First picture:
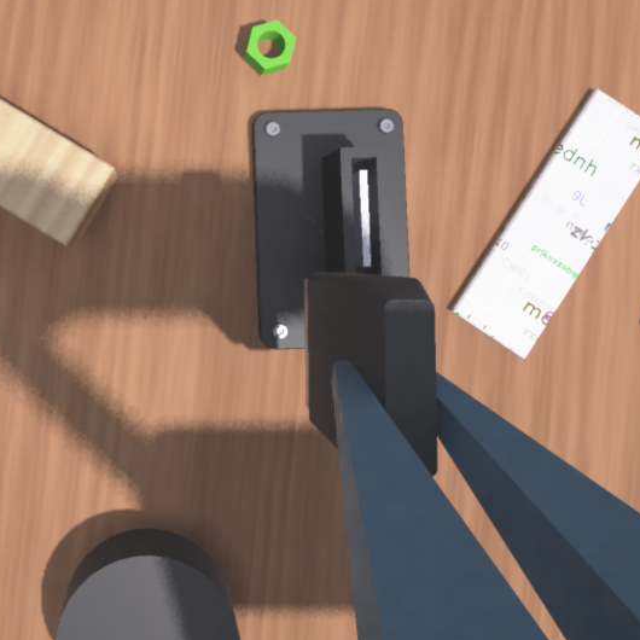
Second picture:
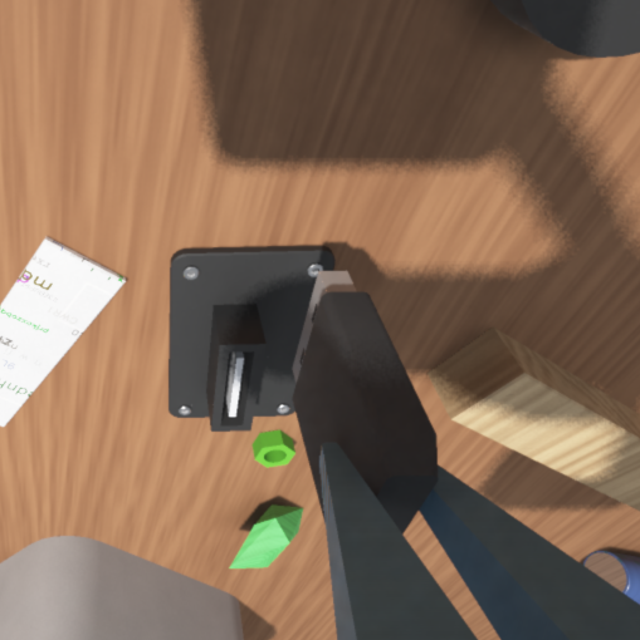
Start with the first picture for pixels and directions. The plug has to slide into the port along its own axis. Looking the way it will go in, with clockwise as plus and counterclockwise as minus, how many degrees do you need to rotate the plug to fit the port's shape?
-2°

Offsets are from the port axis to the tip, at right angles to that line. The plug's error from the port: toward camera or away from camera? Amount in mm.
Toward camera, 11 mm.

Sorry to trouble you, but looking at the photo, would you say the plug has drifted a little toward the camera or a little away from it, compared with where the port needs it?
toward

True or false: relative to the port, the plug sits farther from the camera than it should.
False

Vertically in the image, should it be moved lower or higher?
Higher

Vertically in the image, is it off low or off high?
Low

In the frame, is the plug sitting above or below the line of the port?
Below
